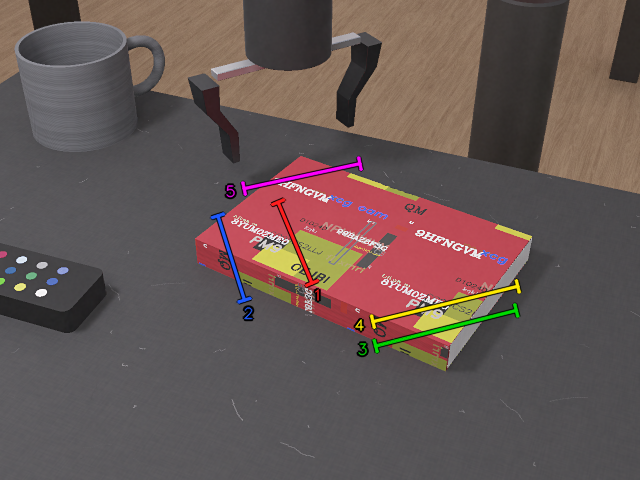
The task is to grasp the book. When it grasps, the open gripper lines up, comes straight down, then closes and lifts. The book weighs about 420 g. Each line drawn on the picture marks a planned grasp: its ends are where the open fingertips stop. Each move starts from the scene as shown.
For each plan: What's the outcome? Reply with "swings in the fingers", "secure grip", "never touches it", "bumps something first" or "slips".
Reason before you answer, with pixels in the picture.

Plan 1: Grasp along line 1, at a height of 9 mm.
Open fingertips: (278, 202) and (311, 283)
Way in: a finger hits the book at (300, 277).
Answer: bumps something first

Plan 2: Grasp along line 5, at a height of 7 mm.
Open fingertips: (244, 188) and (359, 163)
Way in: clear.
The fingers overlap it by 14 mm from their tips.
They meet a corner or a slope.
That's too steep for friction to hold.
Answer: slips
